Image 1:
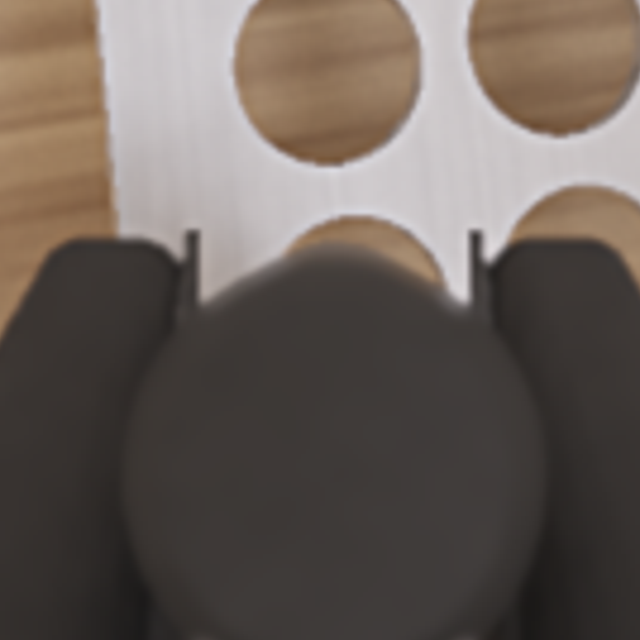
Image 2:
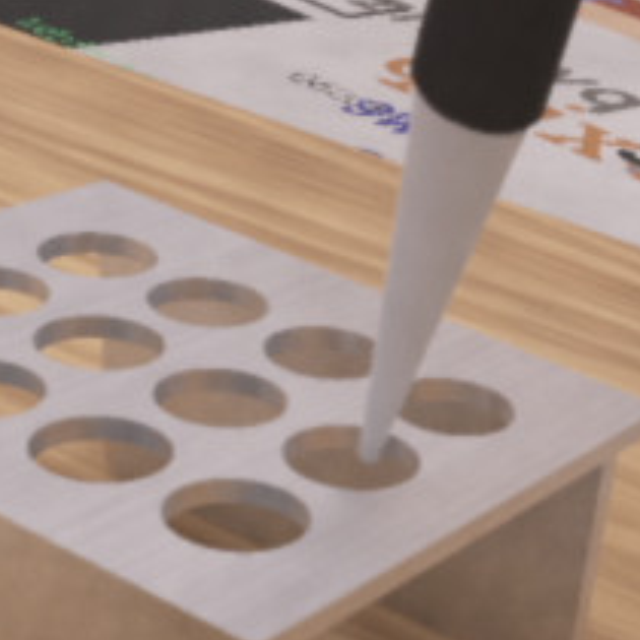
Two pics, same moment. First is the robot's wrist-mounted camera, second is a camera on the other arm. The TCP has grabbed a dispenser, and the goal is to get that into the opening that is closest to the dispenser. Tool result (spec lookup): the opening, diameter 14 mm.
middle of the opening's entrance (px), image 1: (357, 318)
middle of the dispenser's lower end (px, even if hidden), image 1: (334, 325)
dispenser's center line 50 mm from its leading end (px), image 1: (334, 367)
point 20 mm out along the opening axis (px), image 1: (444, 340)
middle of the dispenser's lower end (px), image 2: (367, 456)
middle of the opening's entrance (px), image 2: (351, 456)
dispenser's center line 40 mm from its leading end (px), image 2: (479, 81)
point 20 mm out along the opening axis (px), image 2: (365, 260)
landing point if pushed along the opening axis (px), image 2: (367, 462)
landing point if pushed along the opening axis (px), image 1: (331, 324)

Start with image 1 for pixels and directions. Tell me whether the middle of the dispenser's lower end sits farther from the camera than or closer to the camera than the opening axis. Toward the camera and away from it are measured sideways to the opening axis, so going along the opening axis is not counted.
closer

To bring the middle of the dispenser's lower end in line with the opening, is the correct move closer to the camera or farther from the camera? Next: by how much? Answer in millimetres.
farther, 2 mm

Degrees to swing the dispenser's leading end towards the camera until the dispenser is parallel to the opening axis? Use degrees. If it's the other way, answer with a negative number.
+15

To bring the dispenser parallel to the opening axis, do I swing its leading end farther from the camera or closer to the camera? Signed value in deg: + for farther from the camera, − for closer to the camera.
-15

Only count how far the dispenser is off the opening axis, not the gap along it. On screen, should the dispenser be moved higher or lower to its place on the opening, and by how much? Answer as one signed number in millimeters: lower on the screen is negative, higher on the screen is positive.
+1 mm
